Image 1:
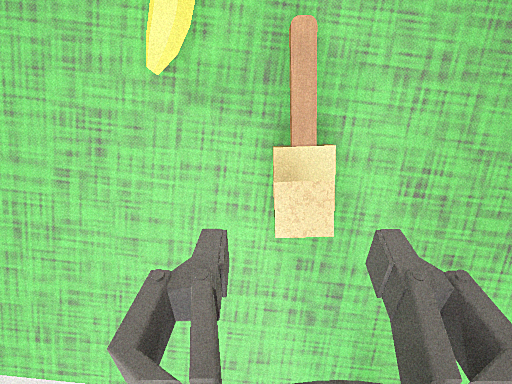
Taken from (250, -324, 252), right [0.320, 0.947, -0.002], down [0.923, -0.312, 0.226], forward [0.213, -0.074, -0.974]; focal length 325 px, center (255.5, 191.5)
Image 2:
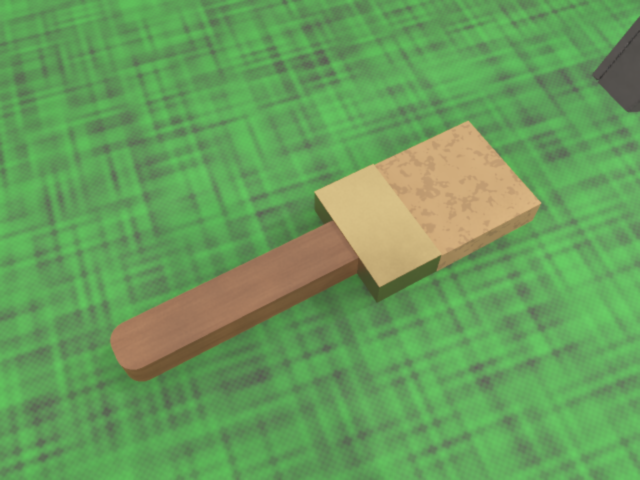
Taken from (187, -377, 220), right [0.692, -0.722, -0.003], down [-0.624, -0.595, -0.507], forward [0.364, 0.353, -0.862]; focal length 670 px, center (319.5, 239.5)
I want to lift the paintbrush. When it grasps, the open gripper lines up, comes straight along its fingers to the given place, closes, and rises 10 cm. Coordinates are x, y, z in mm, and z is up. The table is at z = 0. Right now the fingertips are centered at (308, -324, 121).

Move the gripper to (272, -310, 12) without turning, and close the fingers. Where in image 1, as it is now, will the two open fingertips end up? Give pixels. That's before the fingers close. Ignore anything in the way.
(243, 140) and (326, 140)

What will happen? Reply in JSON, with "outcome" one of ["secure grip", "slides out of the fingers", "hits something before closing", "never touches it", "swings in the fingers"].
{"outcome": "hits something before closing"}
